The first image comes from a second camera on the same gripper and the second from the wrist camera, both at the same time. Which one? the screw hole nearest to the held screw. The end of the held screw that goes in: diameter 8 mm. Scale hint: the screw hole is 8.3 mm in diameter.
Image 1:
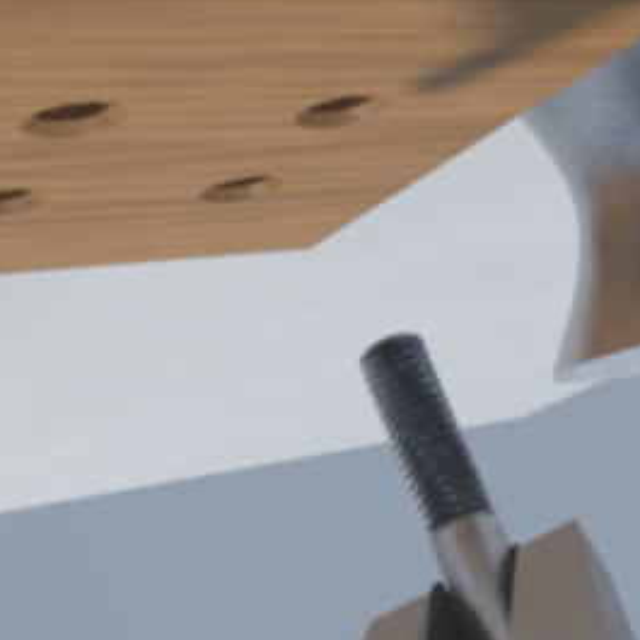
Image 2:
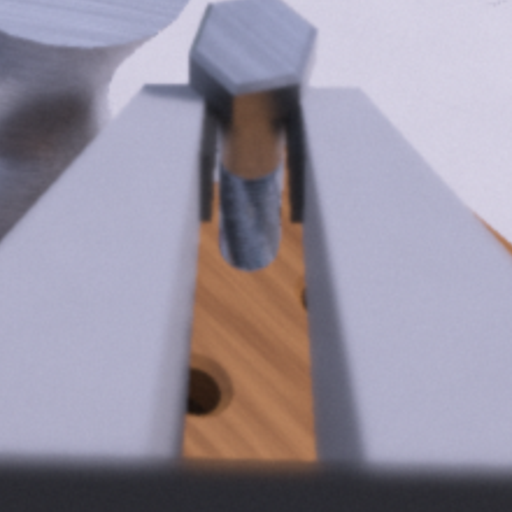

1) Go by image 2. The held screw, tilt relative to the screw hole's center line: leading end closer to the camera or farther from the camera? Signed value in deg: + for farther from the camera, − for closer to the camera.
18.6
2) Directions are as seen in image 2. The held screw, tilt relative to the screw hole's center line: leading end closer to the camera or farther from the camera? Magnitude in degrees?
farther, 18.6°
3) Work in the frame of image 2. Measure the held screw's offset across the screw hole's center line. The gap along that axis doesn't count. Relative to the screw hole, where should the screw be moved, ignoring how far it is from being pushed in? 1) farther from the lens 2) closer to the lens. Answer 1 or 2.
2
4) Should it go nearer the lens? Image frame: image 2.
Yes
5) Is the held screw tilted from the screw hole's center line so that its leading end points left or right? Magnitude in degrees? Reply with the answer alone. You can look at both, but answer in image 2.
right, 9.5°
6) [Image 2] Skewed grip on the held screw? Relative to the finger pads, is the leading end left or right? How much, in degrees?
0.0°
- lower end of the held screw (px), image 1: (390, 350)
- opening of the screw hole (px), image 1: (342, 112)
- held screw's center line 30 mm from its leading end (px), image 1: (488, 589)
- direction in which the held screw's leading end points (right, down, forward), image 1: [-0.36, -0.84, 0.39]
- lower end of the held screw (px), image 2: (248, 245)
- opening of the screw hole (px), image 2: (194, 384)
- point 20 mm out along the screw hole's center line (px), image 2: (231, 288)
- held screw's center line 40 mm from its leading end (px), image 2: (253, 67)
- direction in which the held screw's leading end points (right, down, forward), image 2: [0.01, 0.63, 0.77]
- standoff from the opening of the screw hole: 27.5 mm
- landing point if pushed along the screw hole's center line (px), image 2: (196, 380)
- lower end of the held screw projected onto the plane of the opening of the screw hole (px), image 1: (342, 114)
